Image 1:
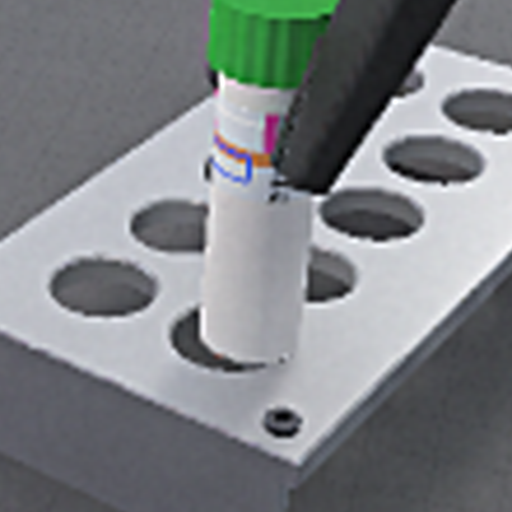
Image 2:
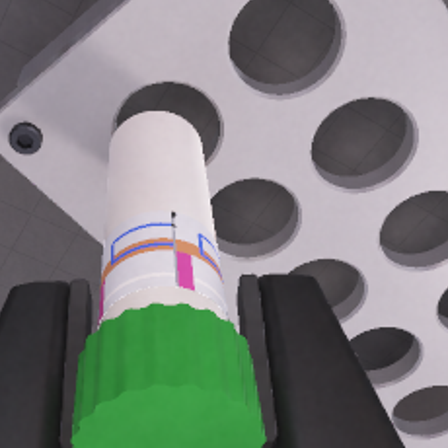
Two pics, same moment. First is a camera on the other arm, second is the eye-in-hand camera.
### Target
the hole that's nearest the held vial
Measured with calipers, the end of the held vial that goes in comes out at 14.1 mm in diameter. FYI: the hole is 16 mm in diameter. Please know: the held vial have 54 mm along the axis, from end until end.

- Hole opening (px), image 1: [227, 336]
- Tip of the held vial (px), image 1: [249, 339]
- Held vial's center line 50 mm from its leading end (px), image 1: [278, 18]
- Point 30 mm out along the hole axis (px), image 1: [238, 152]
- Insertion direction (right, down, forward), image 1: [0.03, 0.89, 0.46]
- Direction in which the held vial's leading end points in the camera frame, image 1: [0.01, 0.89, 0.45]
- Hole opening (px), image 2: [167, 132]
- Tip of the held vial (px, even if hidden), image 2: [155, 149]
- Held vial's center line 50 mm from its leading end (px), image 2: [167, 414]
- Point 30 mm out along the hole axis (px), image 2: [174, 253]
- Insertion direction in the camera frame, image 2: [-0.03, -0.58, 0.81]
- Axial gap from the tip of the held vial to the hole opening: 0 mm
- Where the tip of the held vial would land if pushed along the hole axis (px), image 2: [155, 148]
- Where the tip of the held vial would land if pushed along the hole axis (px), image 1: [249, 341]

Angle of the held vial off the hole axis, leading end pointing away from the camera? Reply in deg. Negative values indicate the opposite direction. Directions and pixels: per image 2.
-1

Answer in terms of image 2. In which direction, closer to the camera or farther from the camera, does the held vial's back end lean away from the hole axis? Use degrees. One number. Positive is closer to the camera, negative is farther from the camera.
-1

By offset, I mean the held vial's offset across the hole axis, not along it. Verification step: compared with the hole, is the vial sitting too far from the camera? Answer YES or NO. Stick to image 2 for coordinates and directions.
YES

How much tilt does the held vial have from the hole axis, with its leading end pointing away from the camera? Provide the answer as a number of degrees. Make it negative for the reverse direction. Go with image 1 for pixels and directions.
-1
